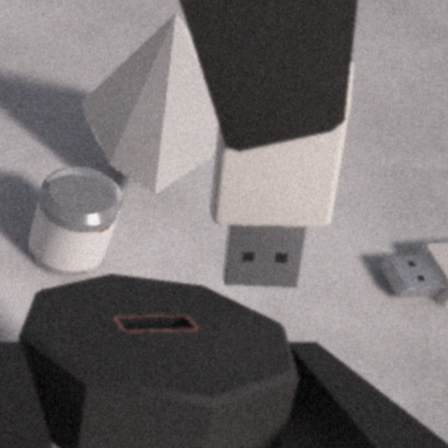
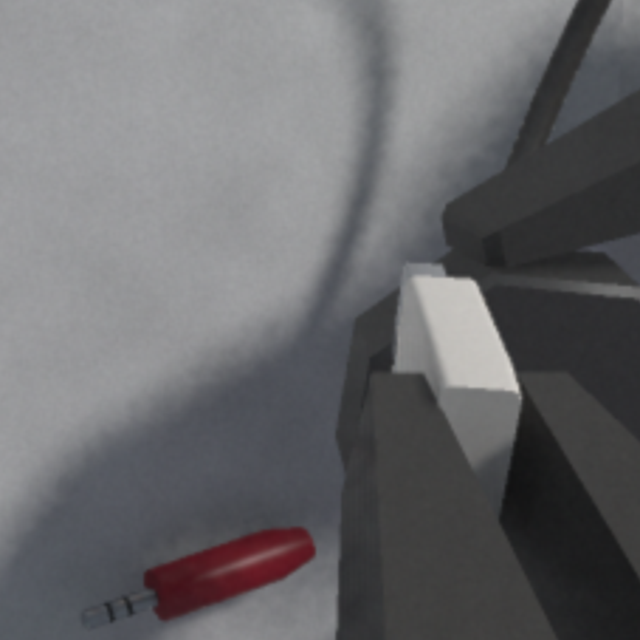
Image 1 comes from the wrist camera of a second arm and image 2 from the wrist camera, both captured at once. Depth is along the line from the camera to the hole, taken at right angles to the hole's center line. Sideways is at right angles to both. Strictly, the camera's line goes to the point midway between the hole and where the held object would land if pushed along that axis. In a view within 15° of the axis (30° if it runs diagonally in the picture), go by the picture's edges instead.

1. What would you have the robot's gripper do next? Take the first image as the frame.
Swing the held object's tail end 5° right, pivoting on its tip. Turn it 20° counterclockwise, as seen from its tail end. Move the held object 15 mm left and 18 mm towards the camera. Then guide it straight in.

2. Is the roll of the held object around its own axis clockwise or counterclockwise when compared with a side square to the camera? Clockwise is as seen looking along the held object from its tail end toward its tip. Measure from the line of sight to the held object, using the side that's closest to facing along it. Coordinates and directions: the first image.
Counterclockwise

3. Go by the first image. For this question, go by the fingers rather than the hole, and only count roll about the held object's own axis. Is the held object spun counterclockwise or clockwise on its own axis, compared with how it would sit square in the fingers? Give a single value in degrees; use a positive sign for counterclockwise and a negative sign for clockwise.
0

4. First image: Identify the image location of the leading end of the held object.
(258, 282)

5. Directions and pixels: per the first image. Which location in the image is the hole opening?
(155, 323)

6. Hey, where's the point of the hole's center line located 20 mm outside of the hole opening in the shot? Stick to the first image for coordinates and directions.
(175, 213)

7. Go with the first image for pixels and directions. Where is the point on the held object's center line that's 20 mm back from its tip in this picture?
(272, 175)

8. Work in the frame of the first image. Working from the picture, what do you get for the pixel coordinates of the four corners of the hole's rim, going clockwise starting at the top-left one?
(116, 317), (185, 316), (196, 329), (125, 330)

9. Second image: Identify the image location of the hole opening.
(523, 440)

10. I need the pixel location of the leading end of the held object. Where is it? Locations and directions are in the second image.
(416, 308)

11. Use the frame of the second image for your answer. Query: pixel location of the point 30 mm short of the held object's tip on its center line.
(454, 426)

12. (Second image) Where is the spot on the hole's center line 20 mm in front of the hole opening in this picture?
(567, 514)

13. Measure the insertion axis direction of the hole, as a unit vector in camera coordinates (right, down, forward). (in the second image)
[0.14, -0.34, 0.93]

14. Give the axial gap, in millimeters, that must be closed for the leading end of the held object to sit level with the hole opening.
3 mm

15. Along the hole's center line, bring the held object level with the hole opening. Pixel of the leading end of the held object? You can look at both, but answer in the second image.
(412, 300)

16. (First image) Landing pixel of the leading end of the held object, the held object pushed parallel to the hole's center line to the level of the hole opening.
(255, 297)
